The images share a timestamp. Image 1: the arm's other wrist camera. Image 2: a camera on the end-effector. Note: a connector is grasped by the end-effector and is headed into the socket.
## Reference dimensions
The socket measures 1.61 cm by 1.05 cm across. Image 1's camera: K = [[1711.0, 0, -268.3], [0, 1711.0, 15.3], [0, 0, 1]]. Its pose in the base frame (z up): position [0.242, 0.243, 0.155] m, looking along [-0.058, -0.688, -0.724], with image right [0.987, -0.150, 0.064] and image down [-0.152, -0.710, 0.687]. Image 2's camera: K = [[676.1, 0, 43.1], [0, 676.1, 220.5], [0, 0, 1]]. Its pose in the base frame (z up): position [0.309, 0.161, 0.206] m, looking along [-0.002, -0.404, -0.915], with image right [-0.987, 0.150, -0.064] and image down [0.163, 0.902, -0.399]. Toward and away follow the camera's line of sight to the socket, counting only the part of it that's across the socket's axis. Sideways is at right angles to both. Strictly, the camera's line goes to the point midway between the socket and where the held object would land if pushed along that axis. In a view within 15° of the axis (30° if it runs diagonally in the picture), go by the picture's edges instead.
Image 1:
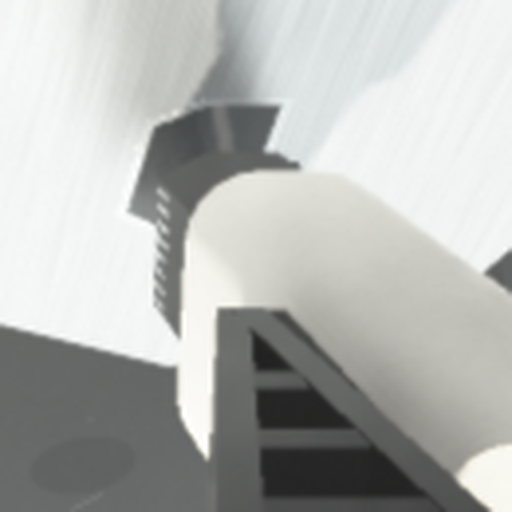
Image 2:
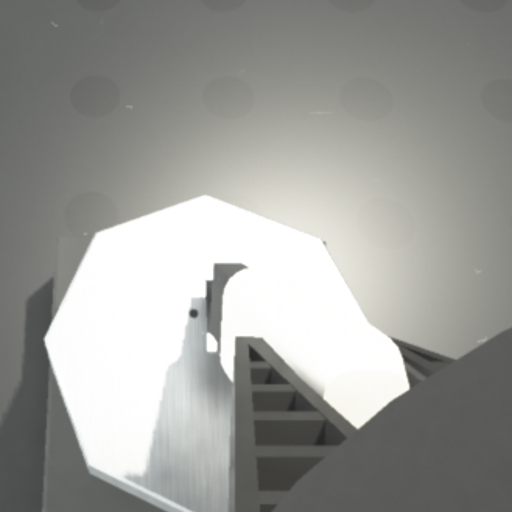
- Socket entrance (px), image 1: [198, 169]
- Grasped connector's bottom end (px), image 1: [213, 241]
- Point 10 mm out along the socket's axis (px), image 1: [230, 261]
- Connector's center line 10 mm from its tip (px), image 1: [249, 279]
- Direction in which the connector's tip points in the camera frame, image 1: [0.00, -0.17, 0.98]
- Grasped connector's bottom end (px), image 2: [234, 297]
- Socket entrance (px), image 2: [230, 315]
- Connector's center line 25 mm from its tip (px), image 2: [274, 338]
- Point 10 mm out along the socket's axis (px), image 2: [239, 301]
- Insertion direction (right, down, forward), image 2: [0.06, 0.40, 0.91]
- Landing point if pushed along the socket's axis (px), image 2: [229, 305]
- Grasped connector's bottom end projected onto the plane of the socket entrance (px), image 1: [194, 185]
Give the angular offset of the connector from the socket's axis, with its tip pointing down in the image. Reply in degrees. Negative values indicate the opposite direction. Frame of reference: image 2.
-34
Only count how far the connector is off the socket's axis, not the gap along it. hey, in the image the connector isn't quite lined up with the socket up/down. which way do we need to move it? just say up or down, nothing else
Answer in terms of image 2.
down
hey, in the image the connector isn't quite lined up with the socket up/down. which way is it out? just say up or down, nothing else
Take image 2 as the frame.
up
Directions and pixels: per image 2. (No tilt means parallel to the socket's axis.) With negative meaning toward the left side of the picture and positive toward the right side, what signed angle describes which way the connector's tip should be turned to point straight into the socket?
+3°
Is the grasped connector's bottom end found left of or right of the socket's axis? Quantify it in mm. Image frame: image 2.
0.1 mm left
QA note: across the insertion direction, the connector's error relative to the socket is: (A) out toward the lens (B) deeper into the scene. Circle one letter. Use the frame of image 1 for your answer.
B
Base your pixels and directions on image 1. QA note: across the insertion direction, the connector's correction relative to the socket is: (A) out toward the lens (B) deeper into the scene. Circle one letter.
A
